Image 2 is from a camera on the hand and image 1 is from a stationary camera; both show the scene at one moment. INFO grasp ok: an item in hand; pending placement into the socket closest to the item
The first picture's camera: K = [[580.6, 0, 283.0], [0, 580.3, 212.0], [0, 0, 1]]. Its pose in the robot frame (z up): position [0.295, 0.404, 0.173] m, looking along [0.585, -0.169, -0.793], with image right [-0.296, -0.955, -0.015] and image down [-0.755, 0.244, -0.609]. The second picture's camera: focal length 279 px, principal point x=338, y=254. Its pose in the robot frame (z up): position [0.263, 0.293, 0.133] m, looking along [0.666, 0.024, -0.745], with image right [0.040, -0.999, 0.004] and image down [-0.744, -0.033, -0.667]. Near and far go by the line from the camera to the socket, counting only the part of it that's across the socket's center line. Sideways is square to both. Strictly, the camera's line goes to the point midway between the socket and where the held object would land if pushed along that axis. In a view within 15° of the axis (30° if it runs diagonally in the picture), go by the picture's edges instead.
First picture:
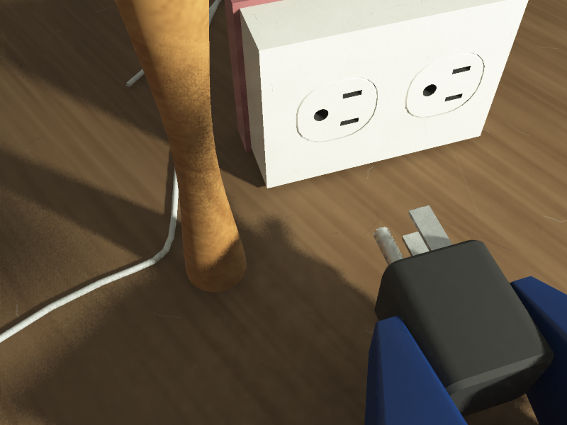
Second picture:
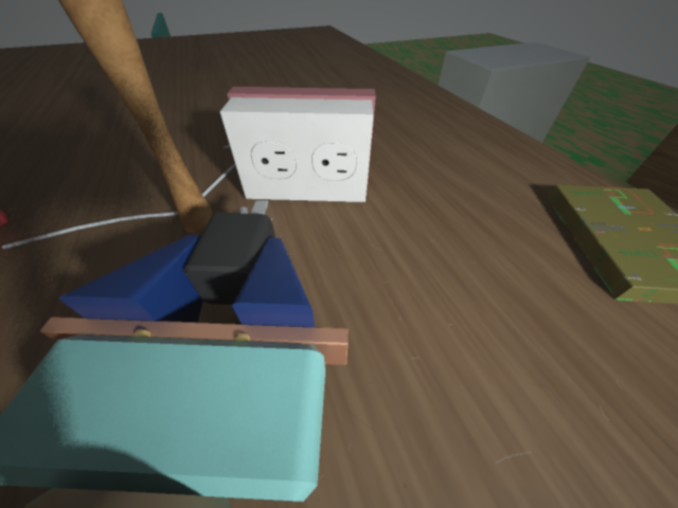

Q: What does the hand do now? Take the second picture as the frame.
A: It's lined up and straight, so guide it straight in.
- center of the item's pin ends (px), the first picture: x=398, y=226
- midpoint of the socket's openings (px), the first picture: x=337, y=111
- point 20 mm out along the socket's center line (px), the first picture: x=358, y=151
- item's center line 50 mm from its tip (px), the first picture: x=483, y=382
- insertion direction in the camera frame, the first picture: [-0.30, -0.76, 0.58]
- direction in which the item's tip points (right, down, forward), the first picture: [-0.30, -0.75, 0.59]
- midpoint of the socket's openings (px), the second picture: x=273, y=161
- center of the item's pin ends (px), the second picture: x=255, y=210
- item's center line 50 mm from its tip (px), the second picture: x=227, y=283
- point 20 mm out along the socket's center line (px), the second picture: x=267, y=177
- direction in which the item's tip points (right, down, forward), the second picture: [0.04, -0.74, 0.67]
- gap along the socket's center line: 52 mm
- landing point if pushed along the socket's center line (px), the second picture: x=273, y=161
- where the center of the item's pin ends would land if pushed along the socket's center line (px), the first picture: x=337, y=111
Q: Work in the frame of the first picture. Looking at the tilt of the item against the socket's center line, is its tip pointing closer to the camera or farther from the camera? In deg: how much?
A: 0 degrees
